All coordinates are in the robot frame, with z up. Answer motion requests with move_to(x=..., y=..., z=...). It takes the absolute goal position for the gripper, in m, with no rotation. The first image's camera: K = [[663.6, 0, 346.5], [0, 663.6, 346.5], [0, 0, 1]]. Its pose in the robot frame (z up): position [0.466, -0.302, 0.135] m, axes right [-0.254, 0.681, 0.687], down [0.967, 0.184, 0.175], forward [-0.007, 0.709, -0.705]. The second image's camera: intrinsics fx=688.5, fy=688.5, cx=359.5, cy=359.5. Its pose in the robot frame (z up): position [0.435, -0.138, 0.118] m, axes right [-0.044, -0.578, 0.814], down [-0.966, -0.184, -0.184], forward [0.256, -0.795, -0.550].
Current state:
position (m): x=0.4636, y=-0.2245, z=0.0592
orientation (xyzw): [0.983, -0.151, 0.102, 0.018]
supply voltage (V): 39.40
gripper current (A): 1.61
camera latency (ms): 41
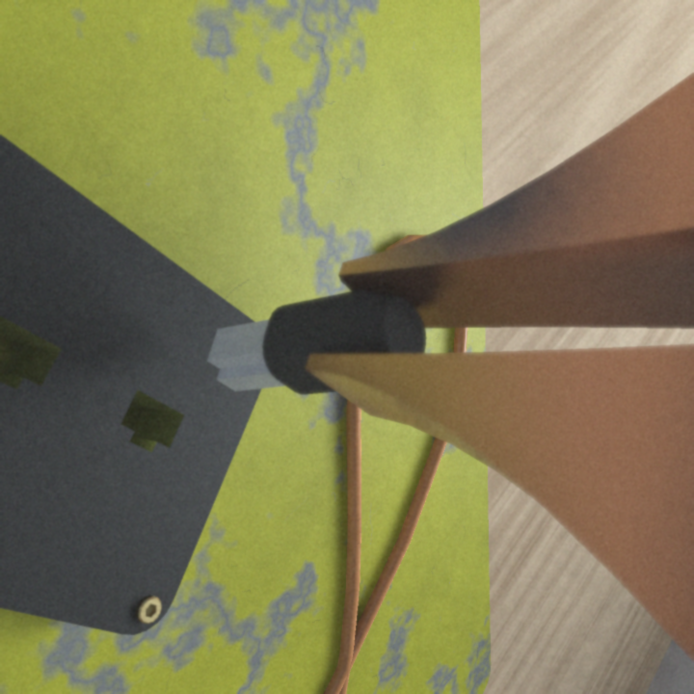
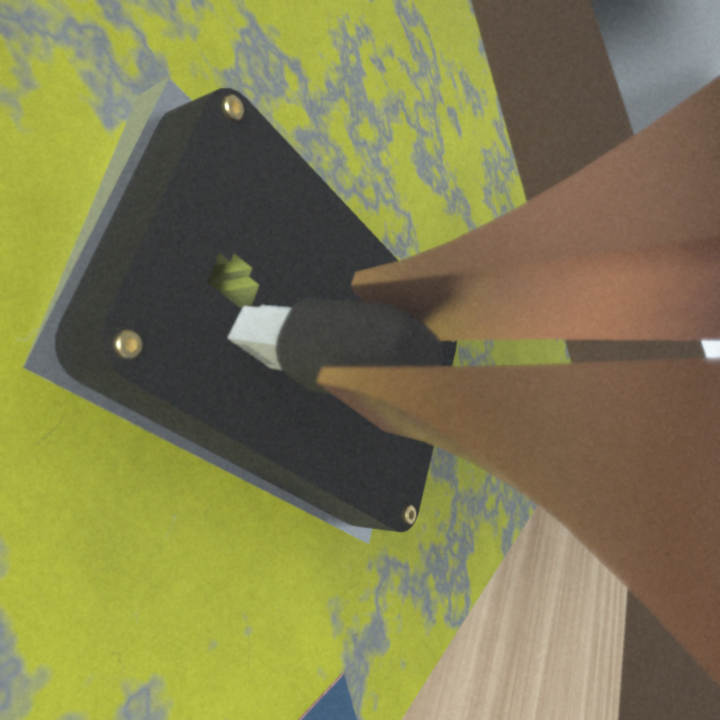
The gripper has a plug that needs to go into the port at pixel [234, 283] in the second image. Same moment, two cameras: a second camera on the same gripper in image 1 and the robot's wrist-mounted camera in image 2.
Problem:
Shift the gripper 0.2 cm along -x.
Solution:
move_to(x=0.4616, y=-0.2245, z=0.0592)
